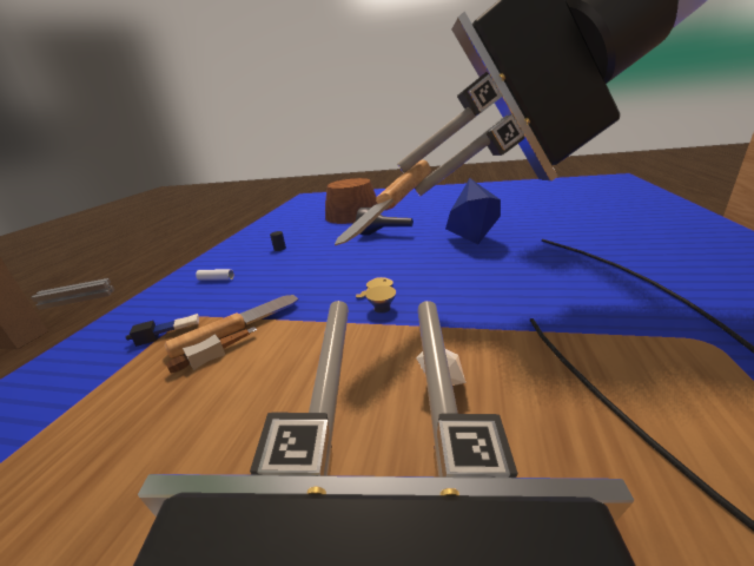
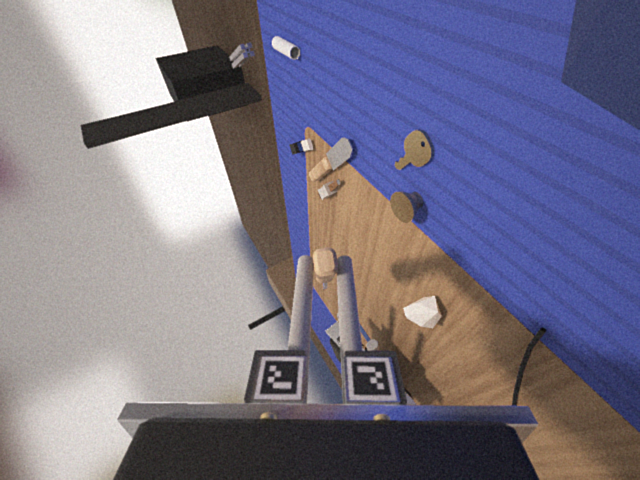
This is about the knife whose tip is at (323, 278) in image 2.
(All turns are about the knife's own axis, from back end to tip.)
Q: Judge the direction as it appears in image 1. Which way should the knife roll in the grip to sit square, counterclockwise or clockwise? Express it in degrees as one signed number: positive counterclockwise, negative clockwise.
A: 8
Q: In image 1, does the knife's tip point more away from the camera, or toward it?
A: Toward
